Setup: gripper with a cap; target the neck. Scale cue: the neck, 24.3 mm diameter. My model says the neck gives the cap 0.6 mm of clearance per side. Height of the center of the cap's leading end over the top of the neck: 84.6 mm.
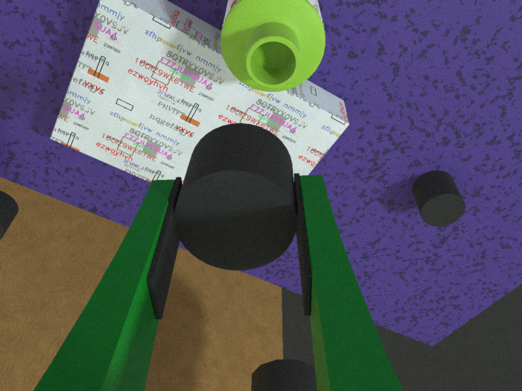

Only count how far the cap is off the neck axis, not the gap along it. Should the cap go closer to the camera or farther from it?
Farther
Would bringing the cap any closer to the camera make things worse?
Yes
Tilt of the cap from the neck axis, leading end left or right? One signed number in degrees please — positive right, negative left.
0
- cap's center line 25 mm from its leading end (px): (235, 219)
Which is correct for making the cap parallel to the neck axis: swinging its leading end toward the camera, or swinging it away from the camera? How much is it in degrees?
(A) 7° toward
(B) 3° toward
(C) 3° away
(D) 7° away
A
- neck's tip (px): (273, 63)
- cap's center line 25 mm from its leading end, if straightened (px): (236, 228)
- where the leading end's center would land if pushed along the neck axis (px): (250, 53)
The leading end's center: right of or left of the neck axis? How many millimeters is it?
left, 10 mm
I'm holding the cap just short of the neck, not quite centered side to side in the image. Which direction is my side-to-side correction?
Rightward.
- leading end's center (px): (241, 170)
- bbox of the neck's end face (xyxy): [246, 37, 299, 88]
